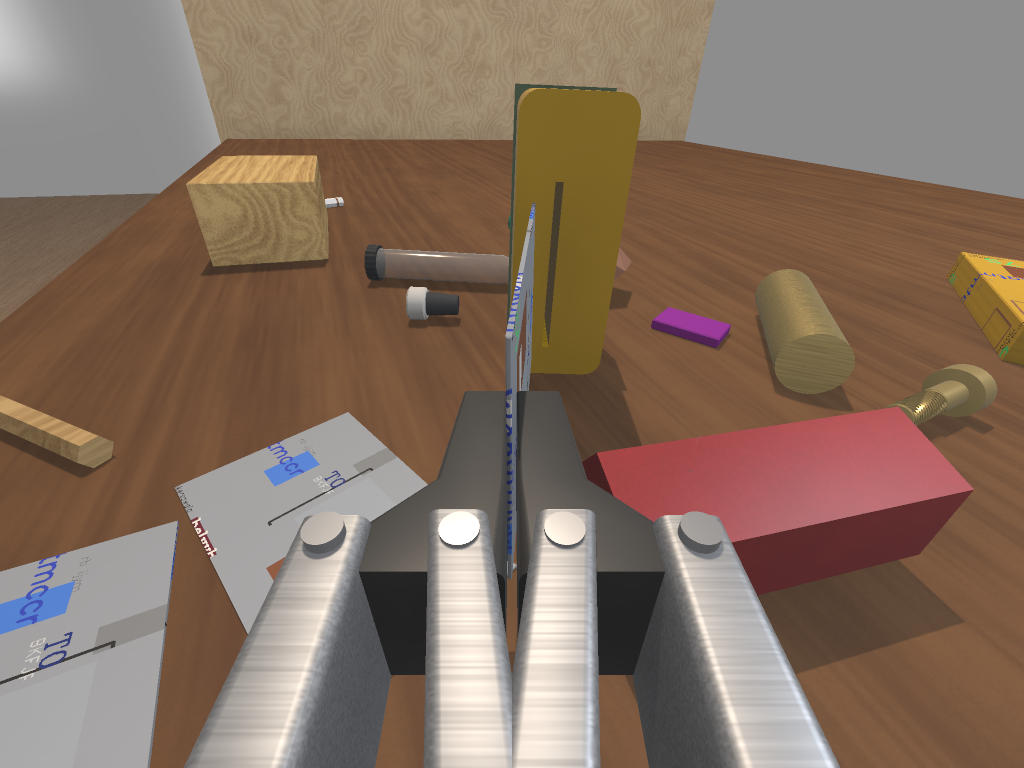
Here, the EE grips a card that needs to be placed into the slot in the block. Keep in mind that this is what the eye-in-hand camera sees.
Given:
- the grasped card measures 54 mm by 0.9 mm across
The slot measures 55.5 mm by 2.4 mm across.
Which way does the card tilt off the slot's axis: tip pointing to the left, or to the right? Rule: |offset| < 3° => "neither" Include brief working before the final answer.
Tip at [531, 290]
50 mm back along its center line: [522, 370]
If it were straight, that would be at [539, 371]
The difference has a component of 16.7 px to the left
At about 4.28 px/mm, that's 16.7 / 4.28 = 3.9 mm
Its tail end leans asin(3.9 / 50) = 4° that way, so its tip points to the right
=> right
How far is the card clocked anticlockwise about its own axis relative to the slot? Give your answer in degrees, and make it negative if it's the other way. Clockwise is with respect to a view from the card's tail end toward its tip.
2
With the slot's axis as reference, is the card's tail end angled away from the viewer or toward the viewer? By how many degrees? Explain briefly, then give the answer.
If it were straight, the card would be seen about 22° from end-on
It's seen about 21° from end-on
Its tail end leans 22 - 21 = 1° toward the viewer, so its tip points away from the viewer
=> 1° toward
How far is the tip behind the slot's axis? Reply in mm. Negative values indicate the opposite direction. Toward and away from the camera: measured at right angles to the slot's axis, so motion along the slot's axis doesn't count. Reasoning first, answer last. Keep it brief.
Tip at [531, 290], slot at [551, 272]
Gap along the axis ≈ 5.4 mm
Pushed straight in, it lands at [531, 284]
Its miss has a component of 8.6 px away from the viewer
Scale that way ≈ 2.88 px/mm
Offset = 8.6 / 2.88 = 3.0 mm
=> 3.0
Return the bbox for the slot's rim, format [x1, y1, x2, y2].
[541, 181, 563, 346]
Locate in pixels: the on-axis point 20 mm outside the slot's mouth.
[556, 296]
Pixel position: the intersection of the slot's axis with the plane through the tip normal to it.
[552, 278]
